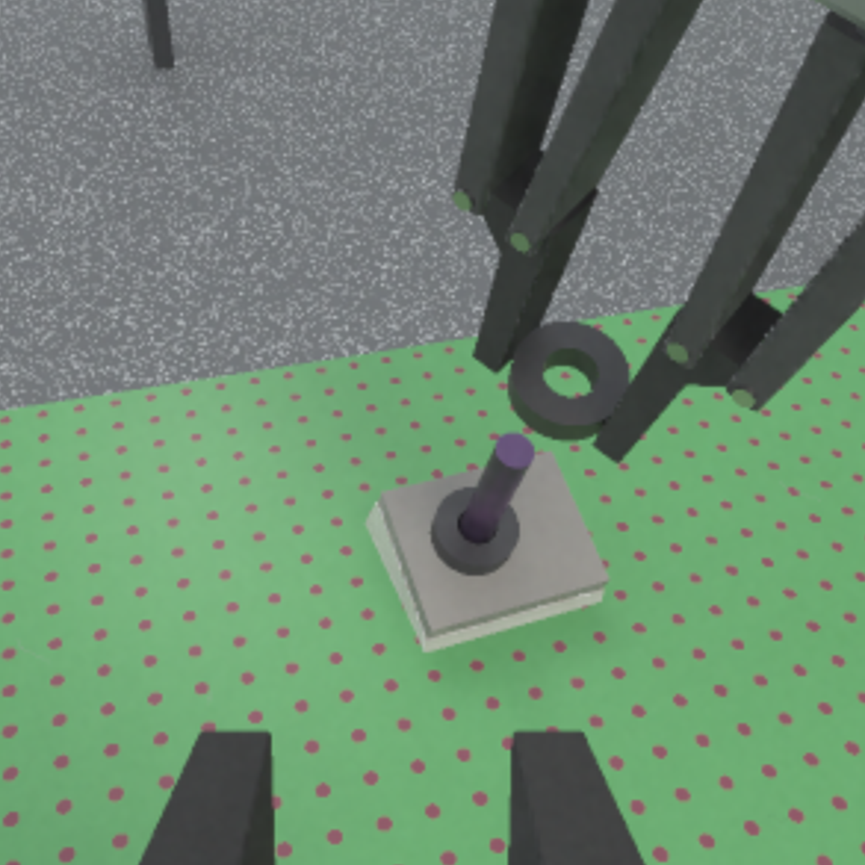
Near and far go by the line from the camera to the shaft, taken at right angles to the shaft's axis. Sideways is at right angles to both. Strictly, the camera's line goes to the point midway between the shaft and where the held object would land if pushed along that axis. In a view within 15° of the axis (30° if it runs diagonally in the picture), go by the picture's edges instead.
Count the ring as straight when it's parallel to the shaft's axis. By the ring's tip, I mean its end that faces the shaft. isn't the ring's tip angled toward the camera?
no

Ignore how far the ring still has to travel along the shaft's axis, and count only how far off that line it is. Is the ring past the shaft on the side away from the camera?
No

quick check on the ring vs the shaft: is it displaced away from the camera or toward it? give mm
toward the camera, 3.6 mm

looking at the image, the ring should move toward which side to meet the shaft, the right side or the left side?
the left side

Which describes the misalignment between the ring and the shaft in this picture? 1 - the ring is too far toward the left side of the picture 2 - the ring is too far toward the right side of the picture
2
